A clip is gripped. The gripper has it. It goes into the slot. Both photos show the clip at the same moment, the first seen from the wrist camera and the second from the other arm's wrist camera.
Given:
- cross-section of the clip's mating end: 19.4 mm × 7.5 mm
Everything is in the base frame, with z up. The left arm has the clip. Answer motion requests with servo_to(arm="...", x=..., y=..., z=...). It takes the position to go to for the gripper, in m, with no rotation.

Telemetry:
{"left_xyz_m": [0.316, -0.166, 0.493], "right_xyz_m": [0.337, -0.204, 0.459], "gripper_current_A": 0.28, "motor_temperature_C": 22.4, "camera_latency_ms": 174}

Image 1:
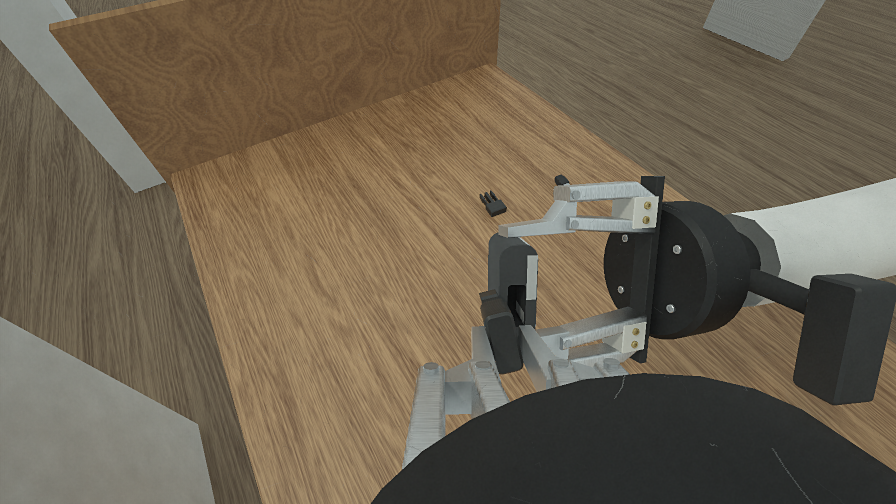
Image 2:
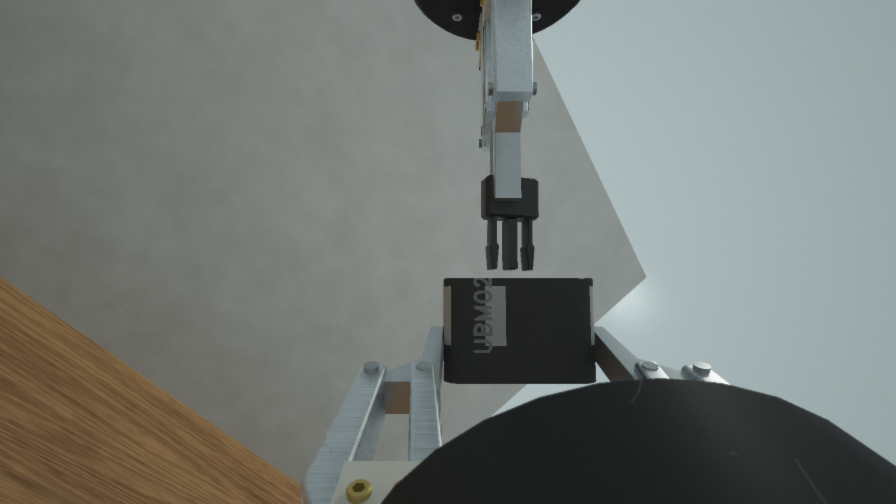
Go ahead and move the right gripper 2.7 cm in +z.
servo_to(arm="right", x=0.337, y=-0.204, z=0.486)
